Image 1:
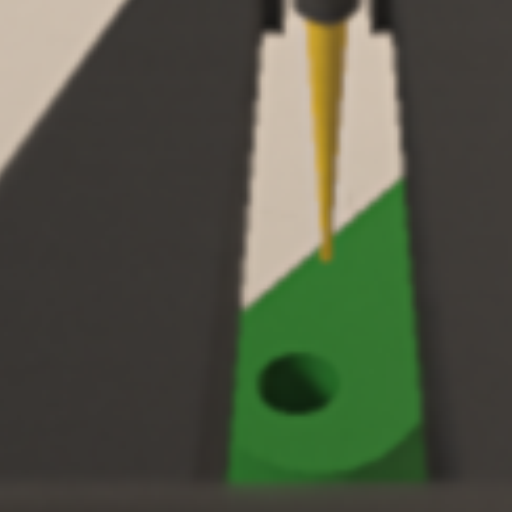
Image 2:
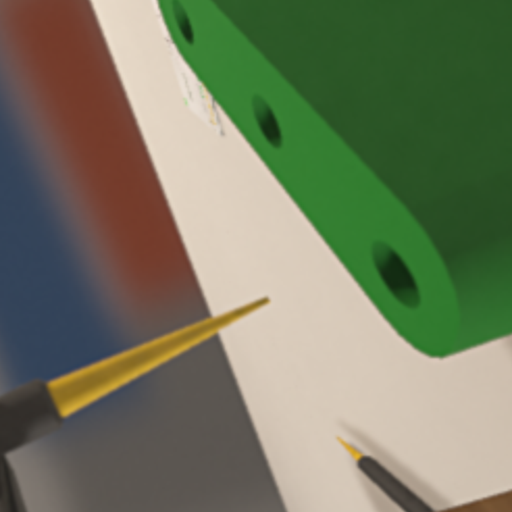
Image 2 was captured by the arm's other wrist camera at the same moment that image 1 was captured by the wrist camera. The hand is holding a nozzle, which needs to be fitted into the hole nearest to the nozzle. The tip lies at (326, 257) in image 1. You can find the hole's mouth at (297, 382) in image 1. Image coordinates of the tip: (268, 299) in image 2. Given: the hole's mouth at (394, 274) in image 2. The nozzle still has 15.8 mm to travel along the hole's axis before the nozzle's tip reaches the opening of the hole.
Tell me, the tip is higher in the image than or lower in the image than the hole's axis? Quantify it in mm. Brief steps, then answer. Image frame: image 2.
Tip at (268, 299), hole at (394, 274)
Gap along the axis ≈ 15.8 mm
Pushed straight in, it lands at (387, 252)
Its miss has a component of 23.7 px up in the image
Scale that way ≈ 7.78 px/mm
Offset = 23.7 / 7.78 = 3.0 mm
Answer: Higher, 3.0 mm

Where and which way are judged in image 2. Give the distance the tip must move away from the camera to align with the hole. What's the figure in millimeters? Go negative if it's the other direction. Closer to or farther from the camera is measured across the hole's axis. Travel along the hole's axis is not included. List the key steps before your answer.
Image 2: tip at (268, 299), hole at (394, 274)
Image 1: tip at (326, 257), hole at (297, 382)
Let g be the gap along the axis, d the offset away from image 2's camera, and s the offset downward in image 2
s ≈ -3.0 mm
In image 2 it looks 14.4 mm out along the axis: 0.94 g + 0.33 d + 0.01 s = 14.4
In image 1 it looks 3.4 mm across the axis (right is positive): -0.44 d - 0.9 s = 3.4
Solving: g = 15.9 mm, d = -1.6 mm
Answer: 1.6

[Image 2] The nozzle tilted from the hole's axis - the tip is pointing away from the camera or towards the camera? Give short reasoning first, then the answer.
If it were straight, the nozzle would be seen about 80° from end-on
It's seen about 72° from end-on
Its tail end leans 80 - 72 = 8° towards the camera, so its tip points away from the camera
Answer: Away

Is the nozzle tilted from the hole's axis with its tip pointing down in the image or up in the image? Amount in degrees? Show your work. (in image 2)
Tip at (268, 299)
30 mm back along its center line: (73, 391)
If it were straight, that would be at (69, 378)
The difference has a component of 14.1 px down in the image
At about 6.97 px/mm, that's 14.1 / 6.97 = 2.0 mm
Its tail end leans asin(2.0 / 30) = 4° that way, so its tip points up in the image
Answer: Up, 4°
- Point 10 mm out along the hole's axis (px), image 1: (297, 304)
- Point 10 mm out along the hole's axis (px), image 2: (318, 303)
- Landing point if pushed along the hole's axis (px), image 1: (326, 382)

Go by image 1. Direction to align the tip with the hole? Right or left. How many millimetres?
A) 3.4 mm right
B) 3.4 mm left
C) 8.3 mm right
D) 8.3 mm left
B

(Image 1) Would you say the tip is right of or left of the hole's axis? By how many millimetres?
Right, 3.4 mm
